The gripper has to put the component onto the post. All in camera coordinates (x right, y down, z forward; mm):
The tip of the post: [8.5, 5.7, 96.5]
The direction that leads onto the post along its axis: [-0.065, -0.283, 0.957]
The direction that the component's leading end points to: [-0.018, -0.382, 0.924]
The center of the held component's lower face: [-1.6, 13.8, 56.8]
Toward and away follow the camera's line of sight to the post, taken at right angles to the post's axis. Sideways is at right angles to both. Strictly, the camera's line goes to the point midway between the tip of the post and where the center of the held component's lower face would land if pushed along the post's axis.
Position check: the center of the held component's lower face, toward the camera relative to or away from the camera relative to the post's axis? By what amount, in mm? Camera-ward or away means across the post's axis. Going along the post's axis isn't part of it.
7 mm toward
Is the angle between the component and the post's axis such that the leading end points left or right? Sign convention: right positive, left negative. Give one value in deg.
+4
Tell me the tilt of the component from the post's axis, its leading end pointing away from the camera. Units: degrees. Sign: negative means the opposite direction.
-5
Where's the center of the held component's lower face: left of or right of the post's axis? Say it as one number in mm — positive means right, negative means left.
-11
